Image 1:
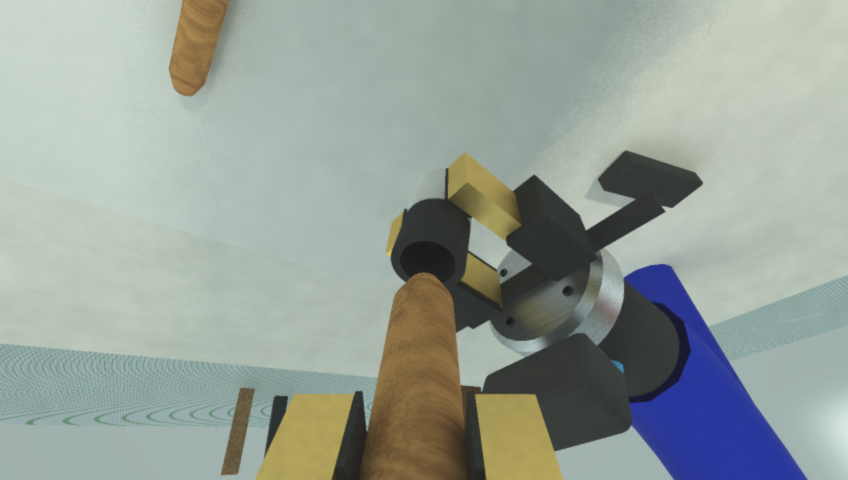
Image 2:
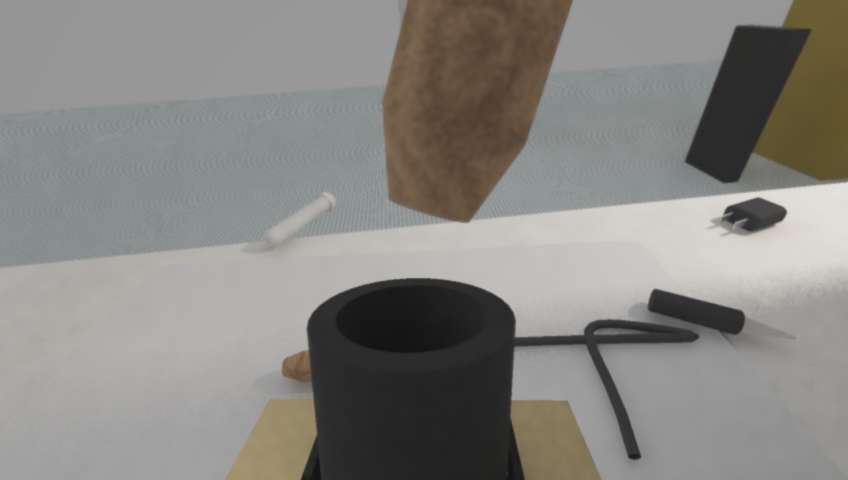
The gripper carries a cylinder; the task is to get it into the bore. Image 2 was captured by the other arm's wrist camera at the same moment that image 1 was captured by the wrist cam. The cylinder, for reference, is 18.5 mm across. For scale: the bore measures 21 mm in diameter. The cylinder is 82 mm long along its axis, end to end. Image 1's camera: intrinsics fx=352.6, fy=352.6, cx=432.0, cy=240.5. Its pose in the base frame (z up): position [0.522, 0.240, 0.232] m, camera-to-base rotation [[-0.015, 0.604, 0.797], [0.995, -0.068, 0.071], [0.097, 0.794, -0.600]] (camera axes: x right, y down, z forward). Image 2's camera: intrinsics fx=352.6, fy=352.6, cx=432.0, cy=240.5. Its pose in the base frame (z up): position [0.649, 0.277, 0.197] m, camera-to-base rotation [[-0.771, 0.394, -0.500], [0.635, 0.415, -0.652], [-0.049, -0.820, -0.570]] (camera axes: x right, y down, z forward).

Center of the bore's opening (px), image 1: (427, 263)
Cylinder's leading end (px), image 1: (424, 287)
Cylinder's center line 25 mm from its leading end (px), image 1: (421, 335)
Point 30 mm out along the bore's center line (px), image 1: (411, 328)
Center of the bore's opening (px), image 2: (412, 312)
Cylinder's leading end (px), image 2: (429, 210)
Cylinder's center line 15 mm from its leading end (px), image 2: (462, 94)
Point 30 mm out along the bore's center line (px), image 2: (408, 81)
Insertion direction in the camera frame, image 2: [0.00, 0.97, 0.24]
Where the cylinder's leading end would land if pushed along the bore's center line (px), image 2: (429, 310)
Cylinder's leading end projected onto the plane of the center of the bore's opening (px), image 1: (430, 259)
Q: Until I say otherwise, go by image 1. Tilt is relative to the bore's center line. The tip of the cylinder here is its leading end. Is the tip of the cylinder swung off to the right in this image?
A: No.
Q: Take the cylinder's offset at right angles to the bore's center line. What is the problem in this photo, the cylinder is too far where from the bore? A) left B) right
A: B
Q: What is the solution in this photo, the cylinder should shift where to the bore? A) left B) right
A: A
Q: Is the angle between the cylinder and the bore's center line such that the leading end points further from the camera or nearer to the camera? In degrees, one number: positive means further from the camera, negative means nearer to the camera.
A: 16
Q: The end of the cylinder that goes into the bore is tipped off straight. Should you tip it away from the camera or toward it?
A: toward
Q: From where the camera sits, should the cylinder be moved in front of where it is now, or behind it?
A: behind
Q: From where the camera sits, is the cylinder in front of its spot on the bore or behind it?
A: in front
